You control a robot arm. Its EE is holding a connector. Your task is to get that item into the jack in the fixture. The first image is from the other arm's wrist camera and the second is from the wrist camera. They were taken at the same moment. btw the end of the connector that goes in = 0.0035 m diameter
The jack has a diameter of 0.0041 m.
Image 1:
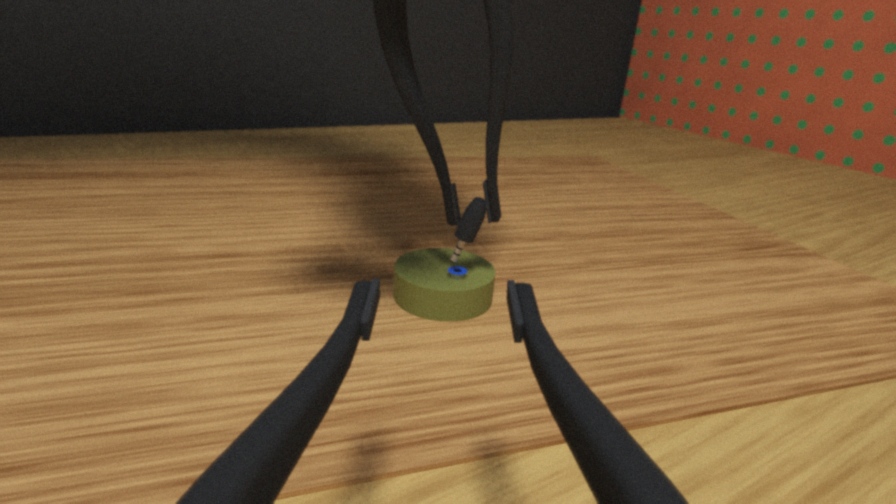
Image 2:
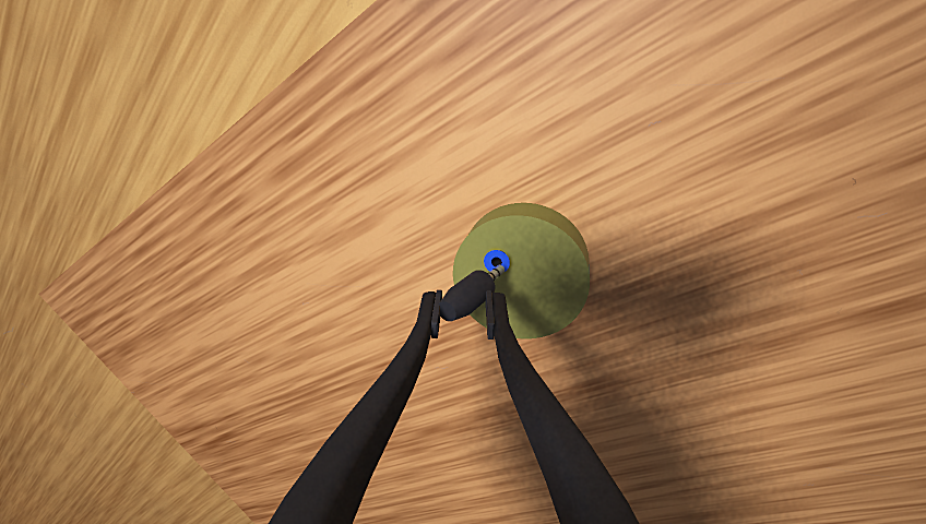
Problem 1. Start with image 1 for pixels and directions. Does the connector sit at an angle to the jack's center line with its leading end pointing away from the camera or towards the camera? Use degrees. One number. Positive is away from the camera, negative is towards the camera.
+3

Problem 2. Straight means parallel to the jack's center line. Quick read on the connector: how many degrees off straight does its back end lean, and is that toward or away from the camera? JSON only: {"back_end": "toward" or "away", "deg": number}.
{"back_end": "toward", "deg": 3}

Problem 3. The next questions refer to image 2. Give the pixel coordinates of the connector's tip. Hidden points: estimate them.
[501, 268]

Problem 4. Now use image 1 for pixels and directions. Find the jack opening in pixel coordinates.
[457, 270]

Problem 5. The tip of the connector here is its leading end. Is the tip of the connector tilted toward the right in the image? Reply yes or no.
no

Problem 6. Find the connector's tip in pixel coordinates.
[453, 260]

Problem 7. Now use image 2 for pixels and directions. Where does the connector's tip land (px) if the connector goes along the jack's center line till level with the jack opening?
[503, 263]

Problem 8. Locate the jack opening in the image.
[496, 262]

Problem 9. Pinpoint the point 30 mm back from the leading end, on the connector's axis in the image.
[455, 304]

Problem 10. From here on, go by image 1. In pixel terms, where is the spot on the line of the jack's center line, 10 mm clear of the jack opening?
[459, 252]

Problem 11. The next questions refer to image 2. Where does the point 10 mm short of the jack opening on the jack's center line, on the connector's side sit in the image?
[491, 273]

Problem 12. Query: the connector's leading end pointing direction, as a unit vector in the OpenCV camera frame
[0.53, -0.37, 0.76]

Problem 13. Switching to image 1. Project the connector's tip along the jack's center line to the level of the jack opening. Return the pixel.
[452, 269]

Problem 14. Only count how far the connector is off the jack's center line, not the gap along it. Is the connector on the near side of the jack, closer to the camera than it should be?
No

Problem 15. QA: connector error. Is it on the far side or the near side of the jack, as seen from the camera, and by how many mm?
Far side, 0.7 mm
